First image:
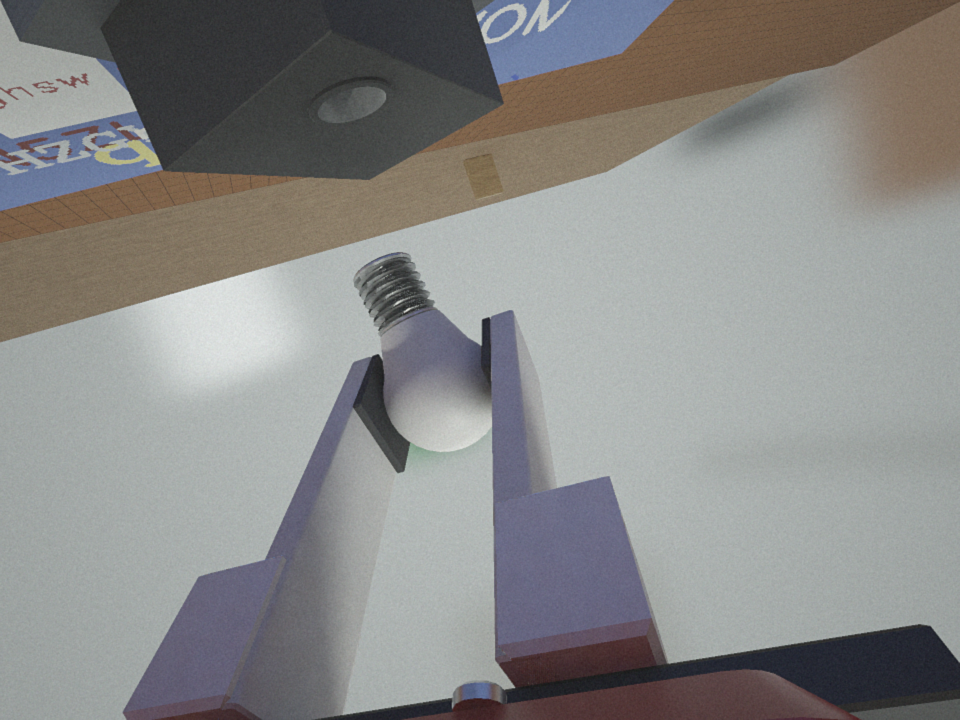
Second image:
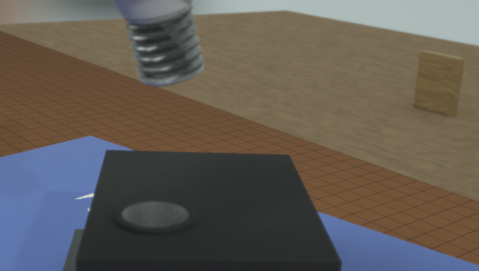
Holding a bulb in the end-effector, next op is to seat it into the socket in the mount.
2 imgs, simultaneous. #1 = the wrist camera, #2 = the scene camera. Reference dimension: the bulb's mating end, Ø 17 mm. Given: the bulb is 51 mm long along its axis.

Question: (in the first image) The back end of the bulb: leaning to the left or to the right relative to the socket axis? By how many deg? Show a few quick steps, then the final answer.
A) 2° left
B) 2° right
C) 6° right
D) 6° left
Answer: Leading end at (381, 268)
50 mm back along its center line: (469, 441)
If it were straight, that would be at (447, 441)
The difference has a component of 20.8 px to the right
At about 3.81 px/mm, that's 20.8 / 3.81 = 5.5 mm
Its back end leans asin(5.5 / 50) = 6° that way, so its leading end points to the left
Answer: C
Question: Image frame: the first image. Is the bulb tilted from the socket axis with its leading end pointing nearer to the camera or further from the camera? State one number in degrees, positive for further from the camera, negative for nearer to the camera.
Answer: 15
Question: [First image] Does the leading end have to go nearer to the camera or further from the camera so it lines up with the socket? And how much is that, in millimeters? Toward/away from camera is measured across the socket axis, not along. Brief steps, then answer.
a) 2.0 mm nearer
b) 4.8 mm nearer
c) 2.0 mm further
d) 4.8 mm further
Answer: The first image: leading end at (381, 268), socket at (352, 105)
The second image: leading end at (171, 73), socket at (155, 214)
Let g be the gap along the axis, d the offset away from the first image's camera, and s the offset to the right in the first image
s ≈ -7.5 mm
In the first image it looks 36.3 mm out along the axis: 0.93 g + 0.37 d + 0.01 s = 36.3
In the second image it looks 3.1 mm across the axis (right is positive): 0.6 d - 0.8 s = 3.1
Solving: g = 41.0 mm, d = -4.8 mm
Answer: d
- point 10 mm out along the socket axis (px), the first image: (366, 145)
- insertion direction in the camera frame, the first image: [-0.33, -0.93, -0.16]
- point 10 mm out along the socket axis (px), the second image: (156, 179)
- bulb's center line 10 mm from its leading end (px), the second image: (163, 35)
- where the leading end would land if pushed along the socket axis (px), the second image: (167, 226)
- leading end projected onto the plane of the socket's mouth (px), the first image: (320, 106)
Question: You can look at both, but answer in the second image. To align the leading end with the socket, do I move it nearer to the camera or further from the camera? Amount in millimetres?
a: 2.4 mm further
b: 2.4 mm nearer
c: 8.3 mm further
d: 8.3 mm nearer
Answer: c
